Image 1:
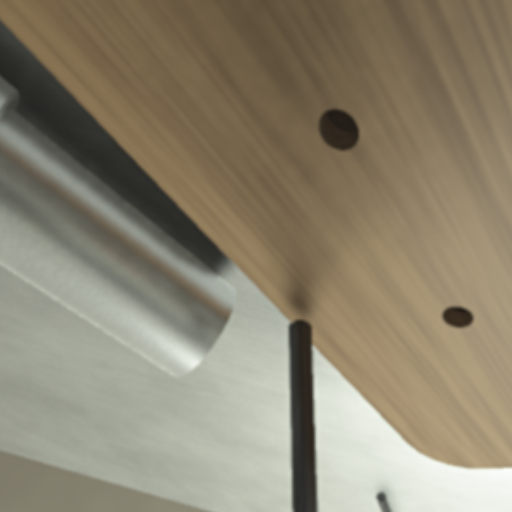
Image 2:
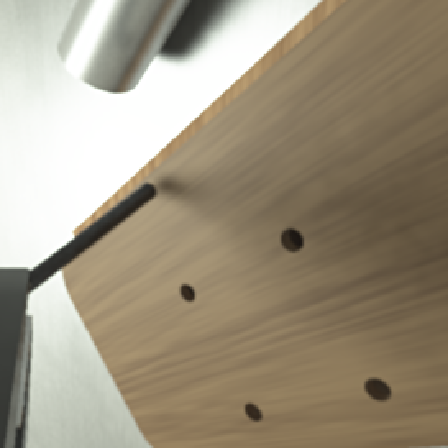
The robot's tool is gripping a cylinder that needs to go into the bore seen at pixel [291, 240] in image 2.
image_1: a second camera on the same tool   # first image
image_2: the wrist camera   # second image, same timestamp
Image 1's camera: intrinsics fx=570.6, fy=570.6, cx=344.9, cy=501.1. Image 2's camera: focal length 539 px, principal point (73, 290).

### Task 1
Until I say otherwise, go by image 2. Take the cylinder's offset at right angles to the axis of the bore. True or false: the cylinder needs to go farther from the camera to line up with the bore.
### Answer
False

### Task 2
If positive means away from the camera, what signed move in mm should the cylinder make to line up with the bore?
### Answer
-31 mm

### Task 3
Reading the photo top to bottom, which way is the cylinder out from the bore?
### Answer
Toward the top

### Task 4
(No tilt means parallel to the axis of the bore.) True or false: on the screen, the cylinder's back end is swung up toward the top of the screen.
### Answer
False

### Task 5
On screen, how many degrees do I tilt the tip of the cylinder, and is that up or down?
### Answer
14°, down

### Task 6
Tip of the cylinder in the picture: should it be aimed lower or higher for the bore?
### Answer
lower

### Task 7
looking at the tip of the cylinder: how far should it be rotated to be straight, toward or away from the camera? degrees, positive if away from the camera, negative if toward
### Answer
+13°

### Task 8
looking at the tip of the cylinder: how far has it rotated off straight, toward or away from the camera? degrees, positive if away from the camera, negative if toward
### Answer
-13°
